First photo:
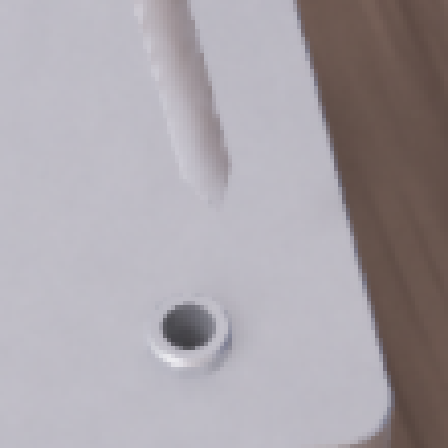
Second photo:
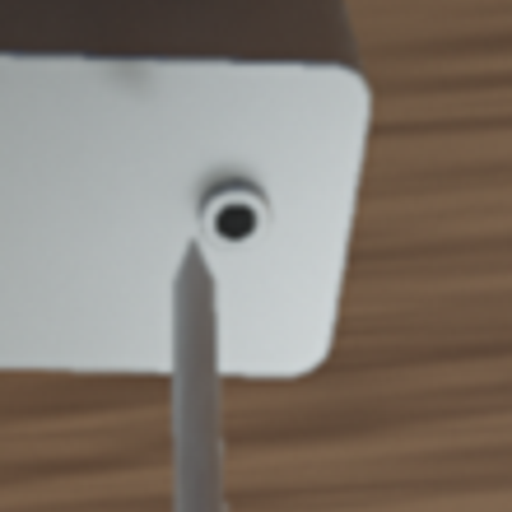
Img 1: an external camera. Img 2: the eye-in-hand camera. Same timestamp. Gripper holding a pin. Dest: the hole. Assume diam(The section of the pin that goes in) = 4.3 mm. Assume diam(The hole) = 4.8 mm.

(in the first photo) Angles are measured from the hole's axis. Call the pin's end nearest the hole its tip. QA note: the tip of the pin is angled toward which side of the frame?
Right
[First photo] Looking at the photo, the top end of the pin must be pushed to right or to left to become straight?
right
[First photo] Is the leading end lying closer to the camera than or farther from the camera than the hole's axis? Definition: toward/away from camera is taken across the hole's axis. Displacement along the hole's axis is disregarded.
farther
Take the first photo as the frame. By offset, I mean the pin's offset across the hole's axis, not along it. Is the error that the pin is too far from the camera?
Yes
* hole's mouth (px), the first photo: (188, 326)
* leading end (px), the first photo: (217, 209)
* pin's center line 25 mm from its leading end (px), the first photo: (170, 35)
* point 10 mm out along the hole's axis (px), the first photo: (189, 261)
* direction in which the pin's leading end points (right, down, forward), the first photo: [0.11, 0.64, 0.76]
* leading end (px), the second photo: (192, 240)
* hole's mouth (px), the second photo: (235, 221)
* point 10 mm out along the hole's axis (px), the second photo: (243, 274)
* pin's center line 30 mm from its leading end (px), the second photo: (198, 468)
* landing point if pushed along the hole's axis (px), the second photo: (188, 191)
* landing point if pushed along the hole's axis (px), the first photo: (216, 271)
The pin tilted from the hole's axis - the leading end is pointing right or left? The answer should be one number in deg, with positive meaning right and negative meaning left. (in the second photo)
3
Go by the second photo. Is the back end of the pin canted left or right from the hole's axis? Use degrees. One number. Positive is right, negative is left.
-3
